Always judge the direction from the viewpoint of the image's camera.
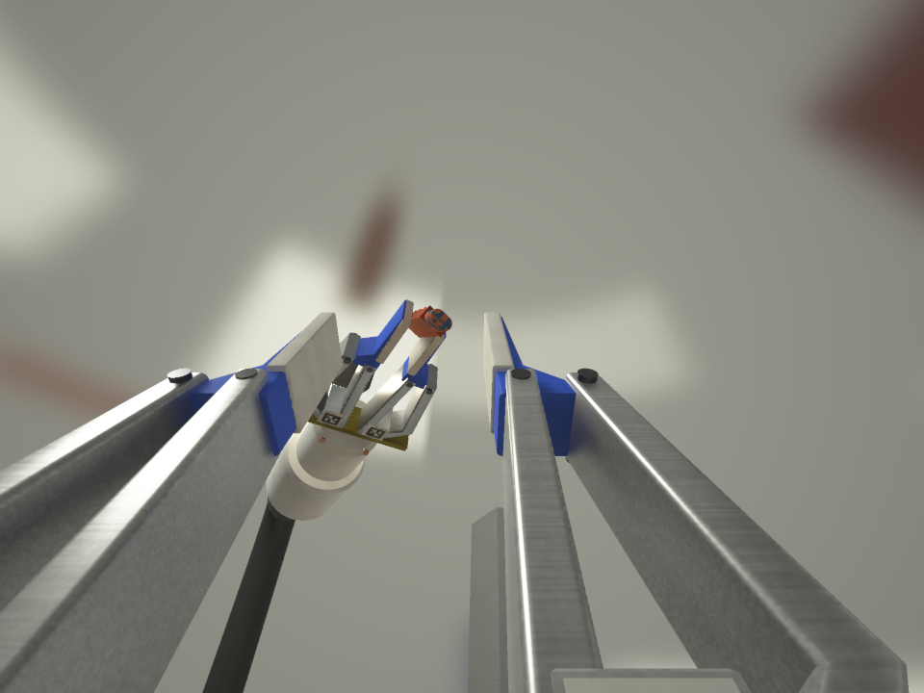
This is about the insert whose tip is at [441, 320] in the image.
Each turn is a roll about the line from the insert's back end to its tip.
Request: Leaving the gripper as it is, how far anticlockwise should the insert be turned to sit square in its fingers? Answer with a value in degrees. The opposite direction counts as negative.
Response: 20

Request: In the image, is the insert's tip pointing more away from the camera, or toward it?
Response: Toward
